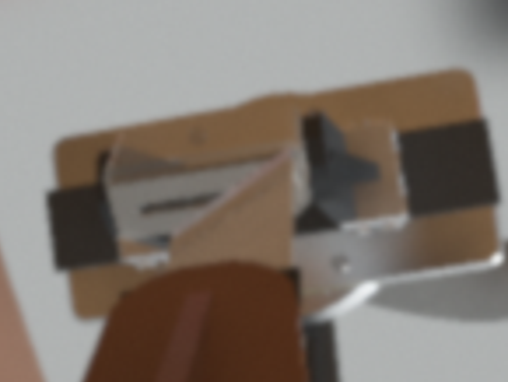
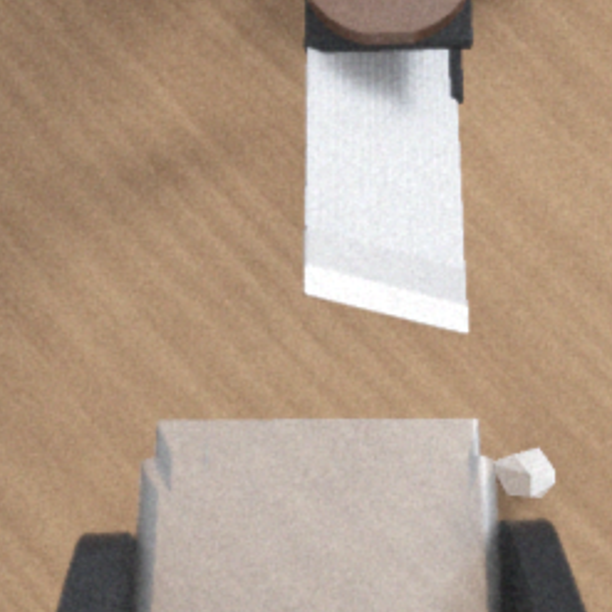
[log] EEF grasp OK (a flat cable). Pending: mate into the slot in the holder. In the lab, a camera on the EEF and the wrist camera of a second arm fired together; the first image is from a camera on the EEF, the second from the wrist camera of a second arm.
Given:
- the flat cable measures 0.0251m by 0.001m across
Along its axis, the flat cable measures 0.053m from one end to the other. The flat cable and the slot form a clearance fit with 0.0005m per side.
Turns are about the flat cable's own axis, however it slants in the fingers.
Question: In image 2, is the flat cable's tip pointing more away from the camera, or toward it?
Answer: toward

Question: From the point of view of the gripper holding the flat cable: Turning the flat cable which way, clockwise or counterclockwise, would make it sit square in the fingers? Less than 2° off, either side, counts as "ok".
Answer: clockwise
